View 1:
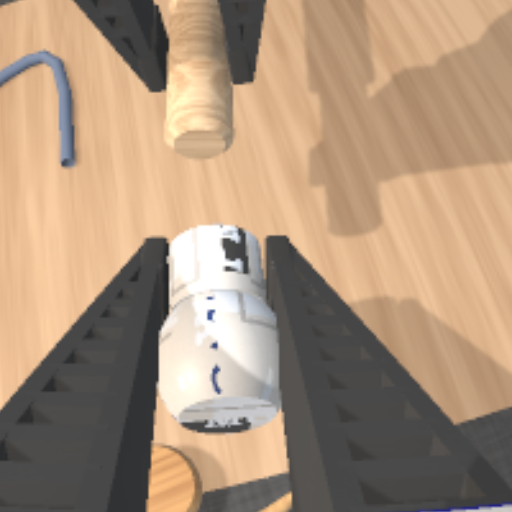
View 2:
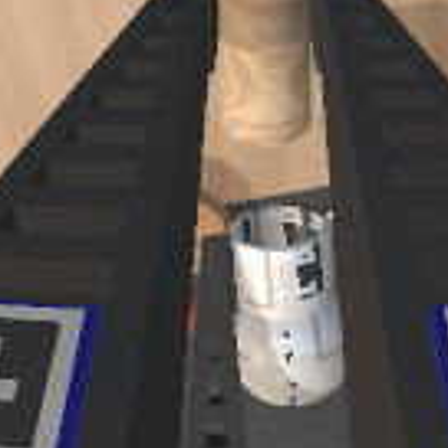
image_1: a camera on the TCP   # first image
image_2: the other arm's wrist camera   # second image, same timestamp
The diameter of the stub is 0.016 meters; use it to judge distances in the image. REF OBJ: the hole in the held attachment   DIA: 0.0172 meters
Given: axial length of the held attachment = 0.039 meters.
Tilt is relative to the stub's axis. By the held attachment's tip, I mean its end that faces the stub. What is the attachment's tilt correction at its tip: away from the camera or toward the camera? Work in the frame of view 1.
The tip needs 7° toward the camera.
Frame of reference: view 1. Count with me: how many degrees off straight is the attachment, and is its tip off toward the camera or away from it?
7 degrees, away from the camera.
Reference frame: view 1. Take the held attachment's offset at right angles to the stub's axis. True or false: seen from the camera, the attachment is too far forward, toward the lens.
False
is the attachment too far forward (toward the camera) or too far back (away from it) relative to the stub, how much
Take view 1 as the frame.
too far back, 5.5 mm
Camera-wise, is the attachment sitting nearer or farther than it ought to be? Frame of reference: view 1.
farther
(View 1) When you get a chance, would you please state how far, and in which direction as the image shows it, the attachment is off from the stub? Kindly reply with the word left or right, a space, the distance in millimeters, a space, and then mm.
right 3.2 mm
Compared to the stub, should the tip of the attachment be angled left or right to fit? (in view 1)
Right.
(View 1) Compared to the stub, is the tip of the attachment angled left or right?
Left.
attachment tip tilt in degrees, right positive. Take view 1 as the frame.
-3
